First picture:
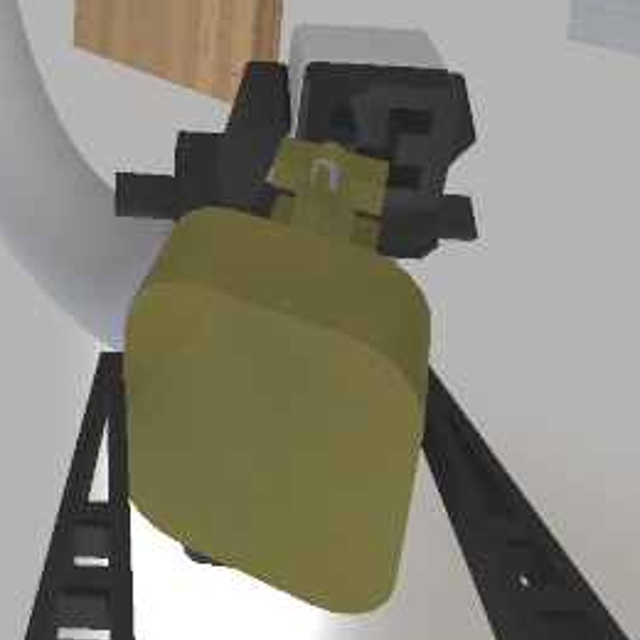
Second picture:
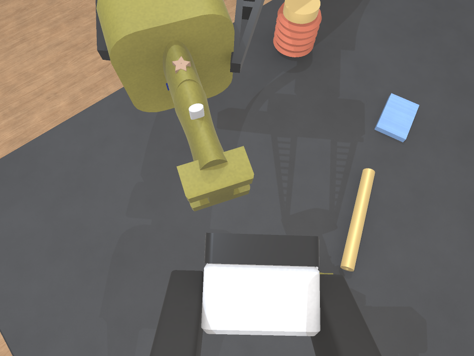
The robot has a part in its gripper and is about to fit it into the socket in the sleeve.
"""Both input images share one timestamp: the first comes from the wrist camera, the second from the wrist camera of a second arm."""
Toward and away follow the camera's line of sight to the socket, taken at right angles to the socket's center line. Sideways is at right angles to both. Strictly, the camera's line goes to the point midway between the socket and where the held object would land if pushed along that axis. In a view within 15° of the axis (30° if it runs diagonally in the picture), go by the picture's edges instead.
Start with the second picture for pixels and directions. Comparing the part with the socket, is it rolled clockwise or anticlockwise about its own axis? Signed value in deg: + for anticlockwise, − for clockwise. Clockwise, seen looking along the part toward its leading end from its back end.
1
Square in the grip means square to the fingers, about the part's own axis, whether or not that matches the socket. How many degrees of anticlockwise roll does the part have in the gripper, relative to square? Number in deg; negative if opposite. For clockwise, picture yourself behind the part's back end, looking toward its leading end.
0
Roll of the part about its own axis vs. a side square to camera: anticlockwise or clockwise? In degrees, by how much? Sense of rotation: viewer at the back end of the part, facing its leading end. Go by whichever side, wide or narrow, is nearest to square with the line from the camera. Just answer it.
Anticlockwise, 4°
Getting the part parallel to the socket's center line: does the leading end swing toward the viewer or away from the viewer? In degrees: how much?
Away, 5°
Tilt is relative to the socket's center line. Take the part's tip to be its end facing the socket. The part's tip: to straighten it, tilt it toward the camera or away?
Away, by 5°.
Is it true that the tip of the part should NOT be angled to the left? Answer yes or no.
no
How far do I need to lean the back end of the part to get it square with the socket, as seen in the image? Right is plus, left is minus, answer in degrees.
21°
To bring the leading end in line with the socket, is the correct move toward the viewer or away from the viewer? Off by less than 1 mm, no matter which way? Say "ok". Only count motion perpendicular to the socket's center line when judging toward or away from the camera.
Away
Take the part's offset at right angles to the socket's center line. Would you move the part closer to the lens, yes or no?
No
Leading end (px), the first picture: (330, 190)
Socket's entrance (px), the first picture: (377, 147)
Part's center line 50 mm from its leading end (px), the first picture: (273, 385)
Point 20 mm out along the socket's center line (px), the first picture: (405, 219)
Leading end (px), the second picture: (221, 196)
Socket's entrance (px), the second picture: (257, 235)
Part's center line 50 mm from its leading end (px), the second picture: (174, 56)
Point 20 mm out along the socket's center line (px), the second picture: (258, 168)
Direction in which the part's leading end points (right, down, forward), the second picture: [0.32, 0.91, -0.25]
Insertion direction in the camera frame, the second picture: [-0.03, 0.98, -0.18]
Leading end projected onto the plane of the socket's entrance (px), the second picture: (220, 233)
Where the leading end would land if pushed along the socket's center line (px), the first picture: (319, 153)
